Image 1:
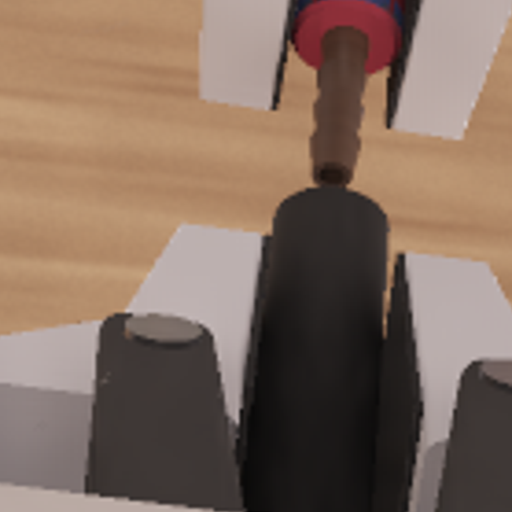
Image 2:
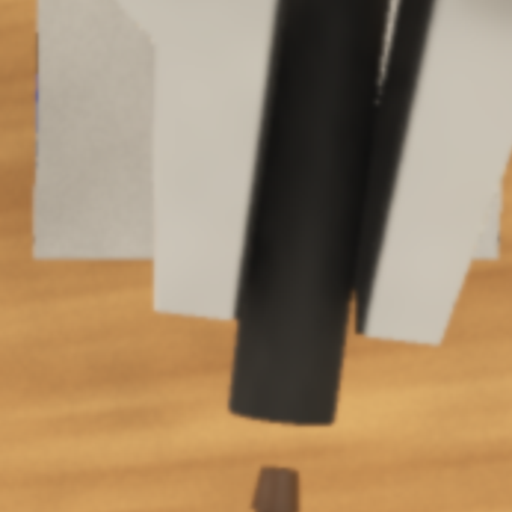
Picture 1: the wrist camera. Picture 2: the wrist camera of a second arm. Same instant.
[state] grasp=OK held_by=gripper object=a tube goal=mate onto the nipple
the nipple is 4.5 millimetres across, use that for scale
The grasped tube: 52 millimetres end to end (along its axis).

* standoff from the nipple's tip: 0.004 m
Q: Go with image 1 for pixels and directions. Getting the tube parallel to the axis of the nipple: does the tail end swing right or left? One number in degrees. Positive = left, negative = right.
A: 0
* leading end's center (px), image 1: (331, 224)
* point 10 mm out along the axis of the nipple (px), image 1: (322, 270)
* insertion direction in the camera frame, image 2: [-0.12, 0.98, 0.17]
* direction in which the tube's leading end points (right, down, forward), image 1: [0.09, -0.73, 0.67]
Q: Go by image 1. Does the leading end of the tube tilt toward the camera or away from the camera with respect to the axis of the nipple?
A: away
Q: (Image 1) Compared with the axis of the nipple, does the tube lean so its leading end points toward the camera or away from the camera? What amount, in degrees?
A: away, 3°
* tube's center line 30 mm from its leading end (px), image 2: (325, 63)
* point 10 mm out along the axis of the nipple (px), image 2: (294, 355)
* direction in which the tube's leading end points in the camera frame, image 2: [-0.11, 0.97, 0.22]
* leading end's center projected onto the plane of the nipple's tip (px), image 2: (275, 467)
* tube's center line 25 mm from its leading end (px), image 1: (307, 475)
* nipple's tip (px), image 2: (280, 468)
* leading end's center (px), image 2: (281, 418)
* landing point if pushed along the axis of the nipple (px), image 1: (335, 184)
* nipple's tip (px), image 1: (332, 176)
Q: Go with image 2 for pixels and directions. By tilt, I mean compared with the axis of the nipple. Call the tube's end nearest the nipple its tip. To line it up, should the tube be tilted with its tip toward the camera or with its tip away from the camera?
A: Tilt it 3° with its tip toward the camera.
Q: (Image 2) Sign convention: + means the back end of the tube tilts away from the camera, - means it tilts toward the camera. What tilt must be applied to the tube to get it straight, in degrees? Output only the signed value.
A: +3
